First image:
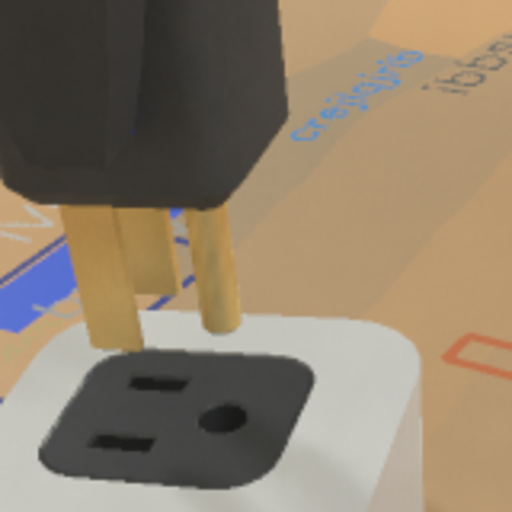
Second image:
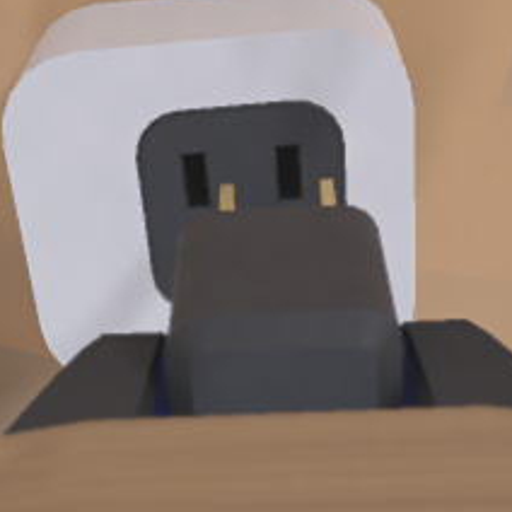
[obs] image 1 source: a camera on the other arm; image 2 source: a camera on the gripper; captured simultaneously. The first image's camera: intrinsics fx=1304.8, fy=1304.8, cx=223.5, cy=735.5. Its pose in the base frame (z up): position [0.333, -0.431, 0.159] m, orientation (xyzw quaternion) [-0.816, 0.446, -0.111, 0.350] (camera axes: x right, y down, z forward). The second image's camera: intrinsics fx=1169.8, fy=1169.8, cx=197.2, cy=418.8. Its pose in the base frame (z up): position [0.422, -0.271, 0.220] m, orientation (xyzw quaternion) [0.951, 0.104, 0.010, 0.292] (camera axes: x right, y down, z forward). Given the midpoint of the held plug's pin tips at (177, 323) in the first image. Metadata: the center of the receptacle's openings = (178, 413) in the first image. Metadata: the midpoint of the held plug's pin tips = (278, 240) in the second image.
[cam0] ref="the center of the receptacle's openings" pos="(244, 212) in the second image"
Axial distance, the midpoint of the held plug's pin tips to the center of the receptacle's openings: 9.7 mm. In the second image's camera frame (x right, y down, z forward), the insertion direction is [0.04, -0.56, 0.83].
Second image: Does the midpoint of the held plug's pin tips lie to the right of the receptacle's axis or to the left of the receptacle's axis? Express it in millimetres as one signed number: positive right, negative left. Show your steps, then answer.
Tip at (278, 240), receptacle at (244, 212)
Gap along the axis ≈ 9.7 mm
Pushed straight in, it lands at (277, 209)
Its miss has a component of 32.5 px right
Scale that way ≈ 7.21 px/mm
Offset = 32.5 / 7.21 = 4.5 mm
Answer: 4.5

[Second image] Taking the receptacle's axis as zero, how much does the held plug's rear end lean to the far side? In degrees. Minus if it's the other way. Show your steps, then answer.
If it were straight, the held plug would be seen about 25° from end-on
It's seen about 25° from end-on
Its rear end leans 25 - 25 = 0°
Answer: 0
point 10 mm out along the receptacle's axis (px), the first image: (164, 341)
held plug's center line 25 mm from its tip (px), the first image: (140, 111)
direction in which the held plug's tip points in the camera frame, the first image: [0.13, 0.67, 0.73]
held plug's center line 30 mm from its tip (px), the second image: (283, 356)
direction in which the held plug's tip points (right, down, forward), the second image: [0.04, -0.56, 0.83]
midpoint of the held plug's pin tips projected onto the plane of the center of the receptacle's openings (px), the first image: (189, 393)
